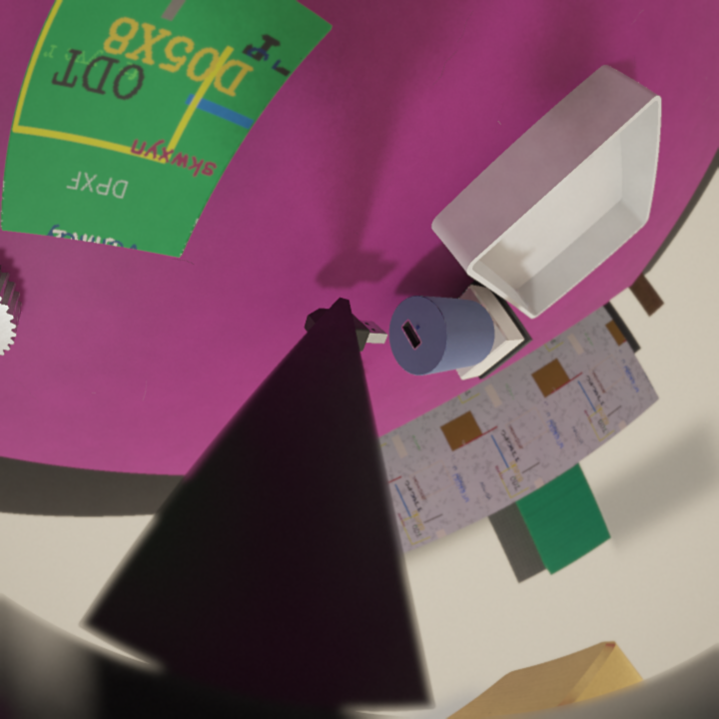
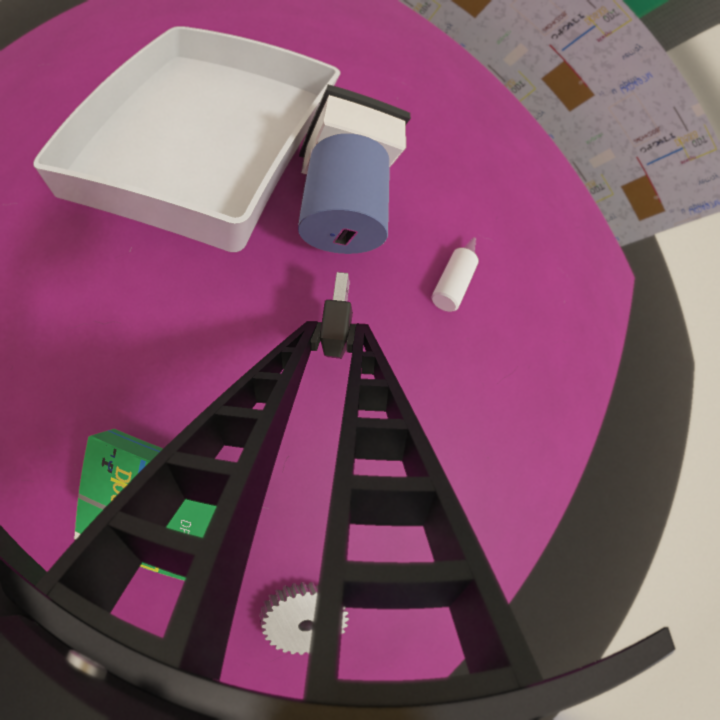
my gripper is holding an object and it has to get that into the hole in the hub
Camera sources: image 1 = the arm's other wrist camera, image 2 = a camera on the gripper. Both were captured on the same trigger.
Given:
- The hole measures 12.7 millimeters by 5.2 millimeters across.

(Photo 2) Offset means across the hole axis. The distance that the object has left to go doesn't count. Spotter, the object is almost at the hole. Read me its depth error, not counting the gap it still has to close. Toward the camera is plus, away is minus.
-4 mm
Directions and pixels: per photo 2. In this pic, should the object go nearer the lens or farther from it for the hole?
Nearer
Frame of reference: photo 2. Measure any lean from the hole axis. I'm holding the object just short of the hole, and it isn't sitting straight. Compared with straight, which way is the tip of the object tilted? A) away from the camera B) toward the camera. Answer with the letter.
B
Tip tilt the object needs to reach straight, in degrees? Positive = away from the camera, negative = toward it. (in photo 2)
+5°
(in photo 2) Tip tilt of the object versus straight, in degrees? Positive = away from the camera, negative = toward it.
-5°
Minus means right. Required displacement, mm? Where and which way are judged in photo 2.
1 mm
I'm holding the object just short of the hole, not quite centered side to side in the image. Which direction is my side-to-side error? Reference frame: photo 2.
Rightward.
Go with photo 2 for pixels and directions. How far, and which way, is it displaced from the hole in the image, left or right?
1 mm right
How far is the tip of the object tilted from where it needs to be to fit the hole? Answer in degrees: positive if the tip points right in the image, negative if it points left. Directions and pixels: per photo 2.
+3°
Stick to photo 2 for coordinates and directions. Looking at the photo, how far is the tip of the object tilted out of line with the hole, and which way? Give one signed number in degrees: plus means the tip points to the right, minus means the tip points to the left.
3°
